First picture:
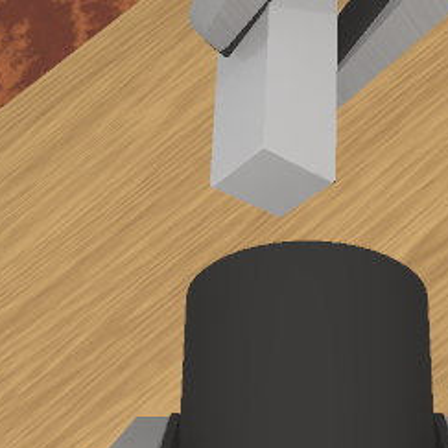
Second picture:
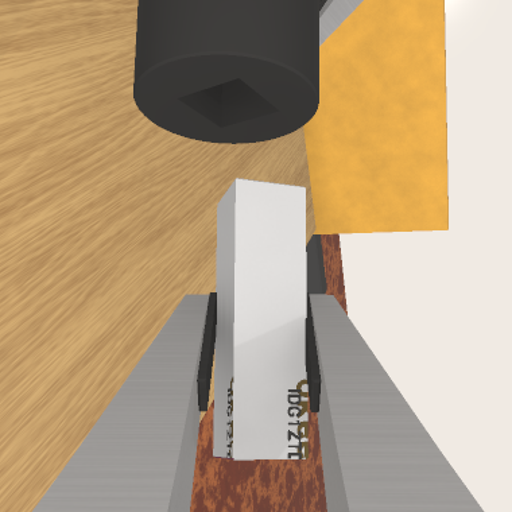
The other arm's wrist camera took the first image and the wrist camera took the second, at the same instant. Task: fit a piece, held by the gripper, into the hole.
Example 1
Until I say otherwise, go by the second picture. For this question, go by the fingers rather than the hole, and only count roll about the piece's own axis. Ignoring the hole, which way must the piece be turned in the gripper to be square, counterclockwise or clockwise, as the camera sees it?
It must be turned counterclockwise in the gripper.
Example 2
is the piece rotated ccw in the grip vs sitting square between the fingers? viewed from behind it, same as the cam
no
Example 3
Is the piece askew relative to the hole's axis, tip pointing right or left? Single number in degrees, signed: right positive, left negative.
-1
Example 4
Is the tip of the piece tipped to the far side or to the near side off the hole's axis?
far side
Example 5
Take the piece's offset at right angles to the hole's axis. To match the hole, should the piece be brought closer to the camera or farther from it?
Closer
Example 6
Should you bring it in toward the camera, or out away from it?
In toward the camera
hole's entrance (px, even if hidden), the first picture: (306, 301)
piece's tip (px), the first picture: (272, 185)
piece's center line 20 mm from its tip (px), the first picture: (275, 95)
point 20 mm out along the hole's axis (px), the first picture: (306, 208)
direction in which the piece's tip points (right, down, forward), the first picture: [-0.02, 0.96, -0.29]
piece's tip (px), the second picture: (259, 195)
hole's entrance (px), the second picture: (229, 104)
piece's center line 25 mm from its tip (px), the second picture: (259, 296)
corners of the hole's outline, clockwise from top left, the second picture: (176, 98), (239, 78), (279, 111), (220, 127)
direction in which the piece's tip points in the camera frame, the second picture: [0.01, -0.98, 0.18]
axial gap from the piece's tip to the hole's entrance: 21.7 mm
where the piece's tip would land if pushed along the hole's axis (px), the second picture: (261, 110)
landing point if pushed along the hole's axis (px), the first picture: (270, 288)
